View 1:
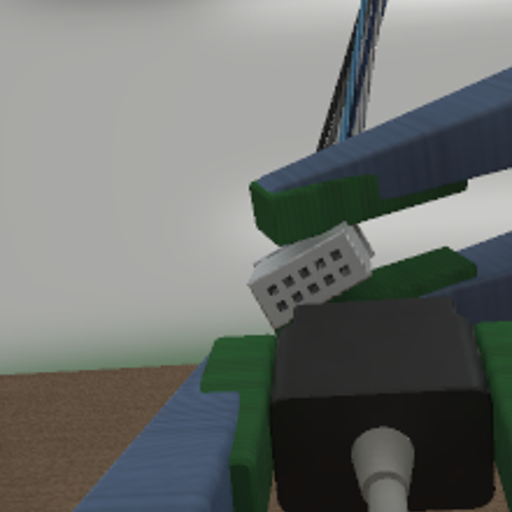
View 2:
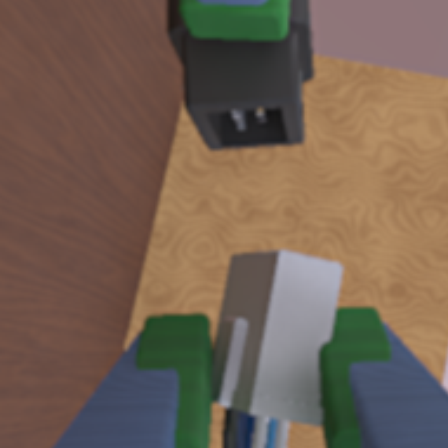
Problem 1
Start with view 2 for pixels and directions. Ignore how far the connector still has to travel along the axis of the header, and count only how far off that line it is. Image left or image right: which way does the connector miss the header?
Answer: Image right
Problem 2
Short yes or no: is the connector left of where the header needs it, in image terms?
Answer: No
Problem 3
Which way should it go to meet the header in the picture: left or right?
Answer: Left
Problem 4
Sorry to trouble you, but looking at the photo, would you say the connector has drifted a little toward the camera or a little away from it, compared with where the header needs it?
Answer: away
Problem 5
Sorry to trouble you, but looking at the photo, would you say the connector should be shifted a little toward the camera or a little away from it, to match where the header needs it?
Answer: toward
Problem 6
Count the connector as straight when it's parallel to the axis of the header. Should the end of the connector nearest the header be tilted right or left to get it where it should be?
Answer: left
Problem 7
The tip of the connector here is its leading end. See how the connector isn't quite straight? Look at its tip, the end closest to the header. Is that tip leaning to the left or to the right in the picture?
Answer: Right
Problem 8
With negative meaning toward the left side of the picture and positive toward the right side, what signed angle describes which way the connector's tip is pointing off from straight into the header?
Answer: +14°
